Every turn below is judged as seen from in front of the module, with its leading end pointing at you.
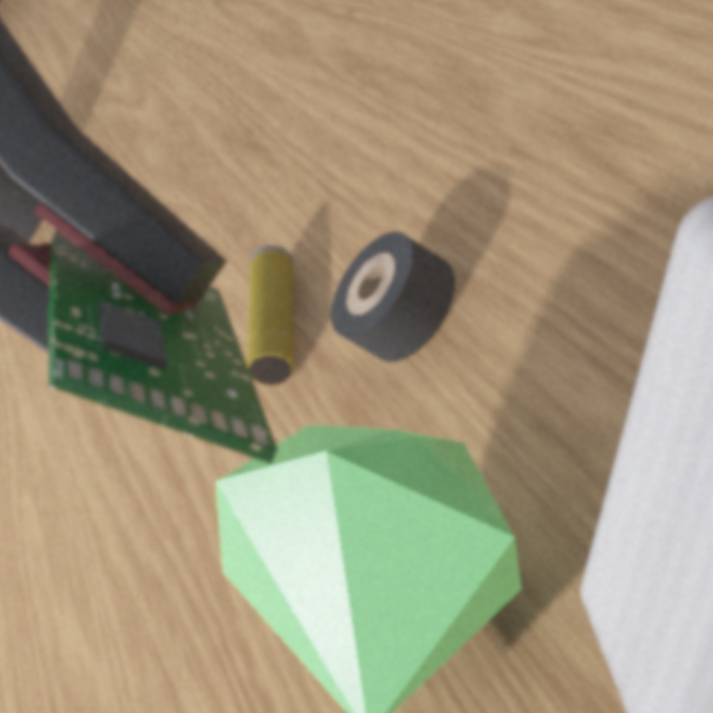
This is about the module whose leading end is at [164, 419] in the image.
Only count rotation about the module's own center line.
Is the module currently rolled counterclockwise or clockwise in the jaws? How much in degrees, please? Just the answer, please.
counterclockwise, 11°
